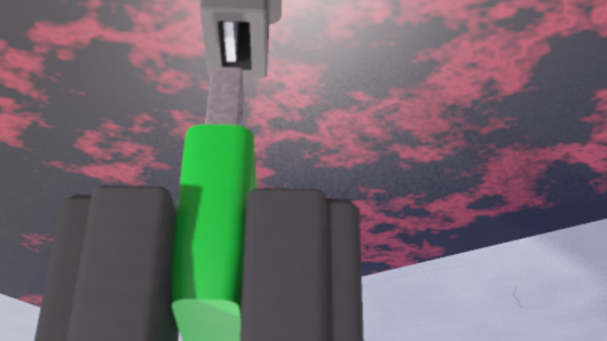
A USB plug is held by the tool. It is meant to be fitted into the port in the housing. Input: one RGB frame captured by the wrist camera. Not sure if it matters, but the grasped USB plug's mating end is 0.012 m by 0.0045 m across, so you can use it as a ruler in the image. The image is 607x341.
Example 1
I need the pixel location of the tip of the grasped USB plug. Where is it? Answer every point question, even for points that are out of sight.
(229, 92)
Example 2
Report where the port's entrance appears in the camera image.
(235, 46)
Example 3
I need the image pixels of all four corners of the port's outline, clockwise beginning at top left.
(217, 20), (250, 21), (252, 70), (221, 69)
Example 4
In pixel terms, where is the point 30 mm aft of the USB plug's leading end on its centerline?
(213, 278)
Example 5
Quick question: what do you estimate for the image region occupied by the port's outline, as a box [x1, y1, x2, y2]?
[217, 20, 252, 70]
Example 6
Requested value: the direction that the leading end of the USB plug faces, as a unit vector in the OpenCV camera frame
[0.02, -0.80, 0.61]
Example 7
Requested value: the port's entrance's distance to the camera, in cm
12.3 cm
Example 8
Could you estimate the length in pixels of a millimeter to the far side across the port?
4.0
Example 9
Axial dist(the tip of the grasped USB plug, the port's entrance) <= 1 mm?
no
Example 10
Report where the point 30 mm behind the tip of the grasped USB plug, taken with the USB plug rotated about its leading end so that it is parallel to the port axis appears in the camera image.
(215, 285)
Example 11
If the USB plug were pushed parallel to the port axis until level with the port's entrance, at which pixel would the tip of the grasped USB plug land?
(232, 50)
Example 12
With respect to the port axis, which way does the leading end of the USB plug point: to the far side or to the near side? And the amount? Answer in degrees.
far side, 4°
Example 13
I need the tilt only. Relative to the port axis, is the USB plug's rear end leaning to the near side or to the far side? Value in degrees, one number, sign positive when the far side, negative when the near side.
-4
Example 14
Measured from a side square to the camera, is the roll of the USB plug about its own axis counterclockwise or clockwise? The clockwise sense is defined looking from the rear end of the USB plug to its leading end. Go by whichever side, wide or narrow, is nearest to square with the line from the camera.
counterclockwise
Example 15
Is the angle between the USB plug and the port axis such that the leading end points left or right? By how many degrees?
0°
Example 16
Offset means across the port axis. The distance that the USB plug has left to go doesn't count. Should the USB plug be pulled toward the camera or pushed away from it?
pulled
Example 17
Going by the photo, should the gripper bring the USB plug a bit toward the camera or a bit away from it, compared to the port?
A bit toward the camera, 1.1 mm.
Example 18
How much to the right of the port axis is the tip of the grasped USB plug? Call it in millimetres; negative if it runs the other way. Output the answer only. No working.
-0.4
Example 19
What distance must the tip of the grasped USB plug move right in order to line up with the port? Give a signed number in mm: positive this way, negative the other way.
+0.4
